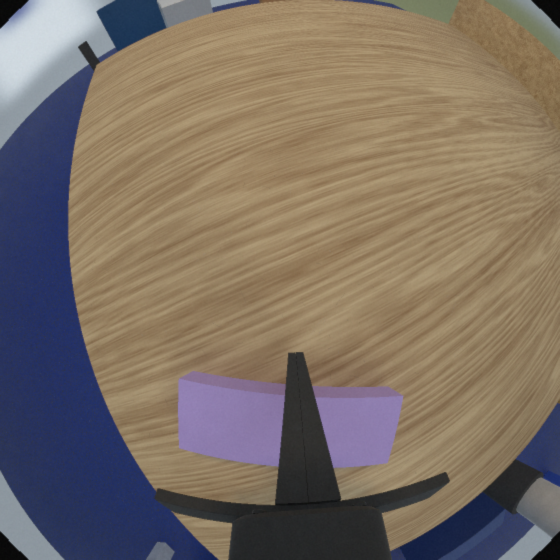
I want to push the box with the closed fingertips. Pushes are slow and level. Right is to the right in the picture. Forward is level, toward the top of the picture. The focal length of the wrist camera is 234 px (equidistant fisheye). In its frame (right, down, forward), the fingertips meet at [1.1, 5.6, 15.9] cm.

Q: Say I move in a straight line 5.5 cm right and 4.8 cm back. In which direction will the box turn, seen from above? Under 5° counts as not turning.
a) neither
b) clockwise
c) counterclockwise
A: b

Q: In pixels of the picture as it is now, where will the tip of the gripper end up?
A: [365, 415]

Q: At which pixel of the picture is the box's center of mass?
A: [288, 425]
